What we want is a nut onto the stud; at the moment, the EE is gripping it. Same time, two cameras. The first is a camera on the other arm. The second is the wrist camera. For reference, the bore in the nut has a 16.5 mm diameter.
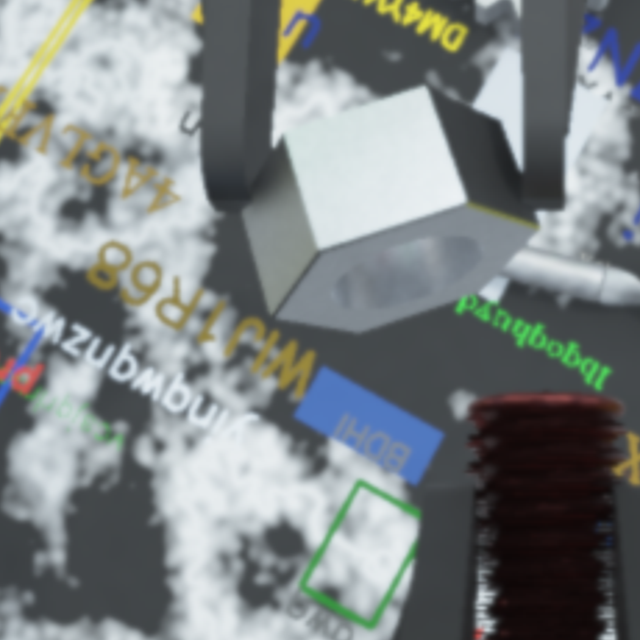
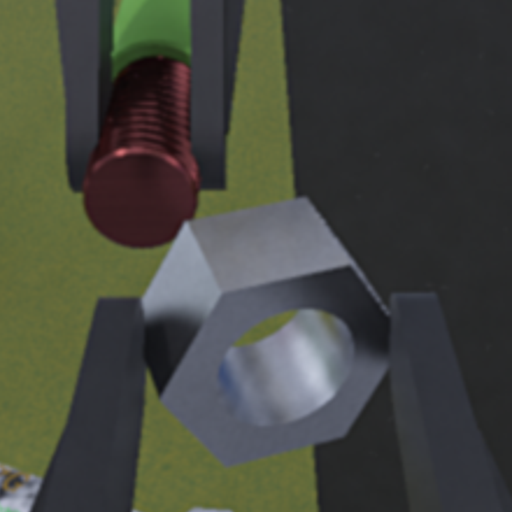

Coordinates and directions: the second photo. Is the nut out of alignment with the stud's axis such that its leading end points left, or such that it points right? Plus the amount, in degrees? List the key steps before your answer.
Leading end at (247, 293)
10 mm back along its center line: (275, 347)
If it were straight, that would be at (246, 343)
The difference has a component of 29.2 px right
At about 8.73 px/mm, that's 29.2 / 8.73 = 3.3 mm
Its tail end leans asin(3.3 / 10) = 19° that way, so its leading end points left
Final answer: left, 19 degrees
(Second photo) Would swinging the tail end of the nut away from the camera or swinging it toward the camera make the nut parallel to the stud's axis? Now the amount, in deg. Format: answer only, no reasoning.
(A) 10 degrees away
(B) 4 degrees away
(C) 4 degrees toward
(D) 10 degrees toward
C
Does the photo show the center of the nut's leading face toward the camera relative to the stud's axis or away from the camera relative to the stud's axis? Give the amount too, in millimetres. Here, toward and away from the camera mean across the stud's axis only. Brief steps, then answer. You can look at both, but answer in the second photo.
The second photo: leading end at (247, 293), stud at (139, 201)
The first photo: leading end at (408, 273), stud at (545, 403)
Let g be the gap along the axis, d the offset away from the second photo's camera, and s the offset to the right in the second photo
s ≈ 14.7 mm
In the second photo it looks 8.8 mm out along the axis: 0.5 g + 0.86 d - 0.08 s = 8.8
In the first photo it looks 13.3 mm out along the axis: 0.99 g - 0.15 d - 0.02 s = 13.3
Solving: g = 14.2 mm, d = 3.3 mm
Final answer: away, 3.3 mm
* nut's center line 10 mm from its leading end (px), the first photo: (381, 190)
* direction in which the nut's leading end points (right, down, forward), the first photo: [0.32, 0.86, -0.40]
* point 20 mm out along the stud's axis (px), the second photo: (124, 286)
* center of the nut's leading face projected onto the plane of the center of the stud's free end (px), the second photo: (247, 232)
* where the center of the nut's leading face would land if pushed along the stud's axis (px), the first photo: (404, 411)
